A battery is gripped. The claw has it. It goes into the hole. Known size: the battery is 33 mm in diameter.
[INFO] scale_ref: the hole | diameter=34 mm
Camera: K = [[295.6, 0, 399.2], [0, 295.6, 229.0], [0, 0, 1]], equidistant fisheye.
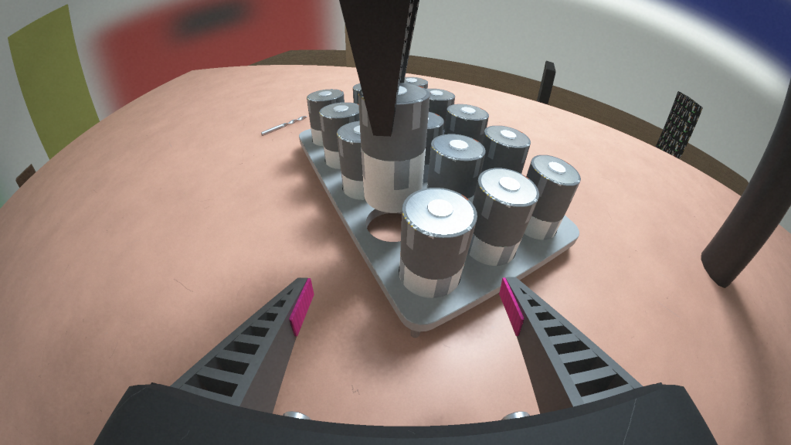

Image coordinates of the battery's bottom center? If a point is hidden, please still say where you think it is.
(392, 194)
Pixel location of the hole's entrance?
(393, 221)
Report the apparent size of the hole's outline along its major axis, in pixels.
54
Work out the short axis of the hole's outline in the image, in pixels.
37
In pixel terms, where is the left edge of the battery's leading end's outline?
(364, 194)
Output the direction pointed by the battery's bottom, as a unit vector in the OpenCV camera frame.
[-0.02, 0.70, 0.71]
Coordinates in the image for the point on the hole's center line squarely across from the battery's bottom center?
(393, 194)
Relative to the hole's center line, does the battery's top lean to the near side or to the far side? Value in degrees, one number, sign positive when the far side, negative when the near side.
-0.4
